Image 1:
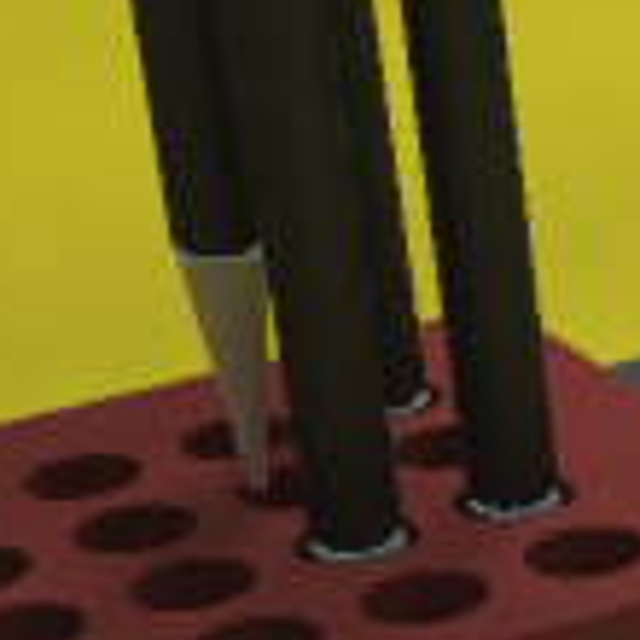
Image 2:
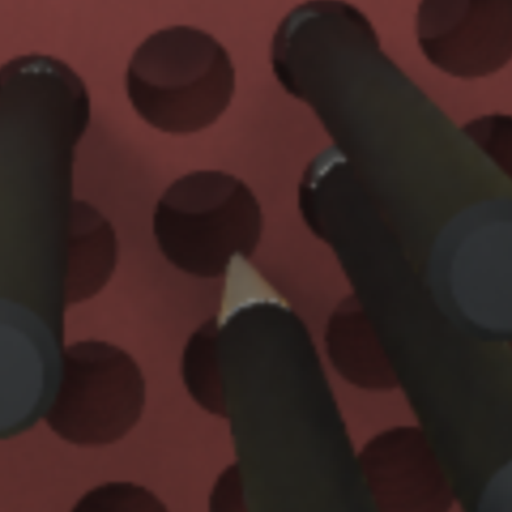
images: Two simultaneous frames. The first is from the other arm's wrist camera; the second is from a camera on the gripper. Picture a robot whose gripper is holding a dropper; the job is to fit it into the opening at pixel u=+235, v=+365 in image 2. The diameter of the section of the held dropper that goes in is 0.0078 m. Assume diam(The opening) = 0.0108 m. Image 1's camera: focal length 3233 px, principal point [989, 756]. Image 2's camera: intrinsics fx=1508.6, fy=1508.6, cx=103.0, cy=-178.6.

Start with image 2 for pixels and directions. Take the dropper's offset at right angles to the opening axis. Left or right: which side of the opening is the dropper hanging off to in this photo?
right
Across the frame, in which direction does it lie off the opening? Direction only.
right
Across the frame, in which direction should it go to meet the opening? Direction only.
left
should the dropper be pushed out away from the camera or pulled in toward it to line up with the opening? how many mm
pushed out away from the camera, 10.7 mm
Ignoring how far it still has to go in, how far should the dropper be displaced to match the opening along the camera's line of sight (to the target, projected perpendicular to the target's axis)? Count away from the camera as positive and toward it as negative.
+10.7 mm
